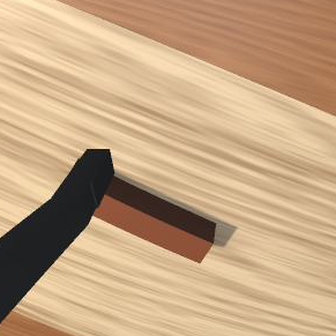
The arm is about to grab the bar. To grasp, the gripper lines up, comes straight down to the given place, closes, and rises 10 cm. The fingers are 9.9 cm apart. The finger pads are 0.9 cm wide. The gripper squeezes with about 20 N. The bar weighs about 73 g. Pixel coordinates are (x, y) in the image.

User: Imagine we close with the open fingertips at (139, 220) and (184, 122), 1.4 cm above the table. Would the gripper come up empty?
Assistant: Yes
